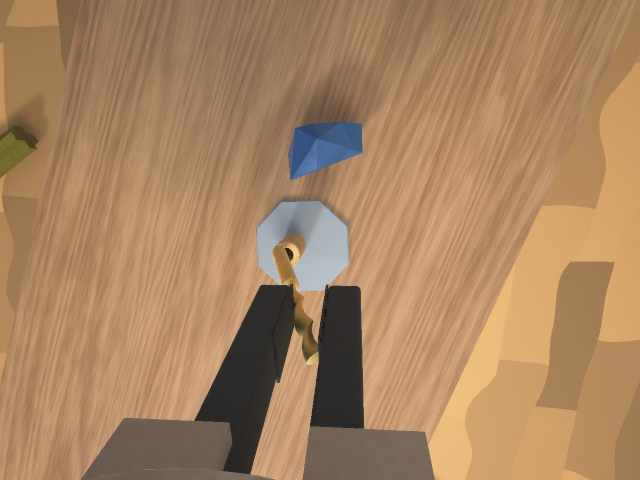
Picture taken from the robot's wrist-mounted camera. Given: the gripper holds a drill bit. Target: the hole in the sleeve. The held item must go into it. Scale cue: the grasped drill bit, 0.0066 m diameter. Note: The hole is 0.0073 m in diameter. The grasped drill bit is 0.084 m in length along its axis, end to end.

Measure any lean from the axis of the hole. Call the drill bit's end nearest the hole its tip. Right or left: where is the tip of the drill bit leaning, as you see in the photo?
left
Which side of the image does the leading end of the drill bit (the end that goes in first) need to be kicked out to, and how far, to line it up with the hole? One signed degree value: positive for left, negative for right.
-18.0°
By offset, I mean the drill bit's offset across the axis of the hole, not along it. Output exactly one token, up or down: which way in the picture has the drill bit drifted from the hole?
up
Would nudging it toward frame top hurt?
Yes
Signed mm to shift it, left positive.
-2.9 mm
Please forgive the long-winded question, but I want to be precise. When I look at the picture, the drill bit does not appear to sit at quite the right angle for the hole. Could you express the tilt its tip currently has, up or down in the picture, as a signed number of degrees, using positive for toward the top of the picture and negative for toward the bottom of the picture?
+10.5°
